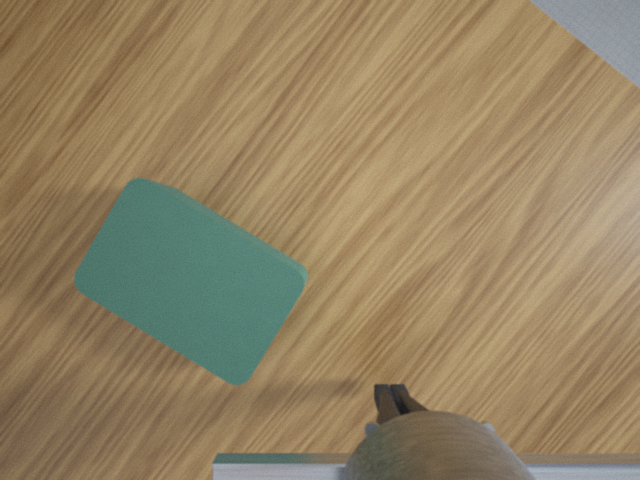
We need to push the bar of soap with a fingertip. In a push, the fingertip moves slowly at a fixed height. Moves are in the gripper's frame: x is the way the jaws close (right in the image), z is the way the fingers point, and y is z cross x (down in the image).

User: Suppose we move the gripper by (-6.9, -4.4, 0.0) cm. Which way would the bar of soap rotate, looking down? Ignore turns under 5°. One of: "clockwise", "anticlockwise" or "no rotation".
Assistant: no rotation

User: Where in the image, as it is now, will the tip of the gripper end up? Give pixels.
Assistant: (250, 305)

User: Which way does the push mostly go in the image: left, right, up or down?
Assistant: left
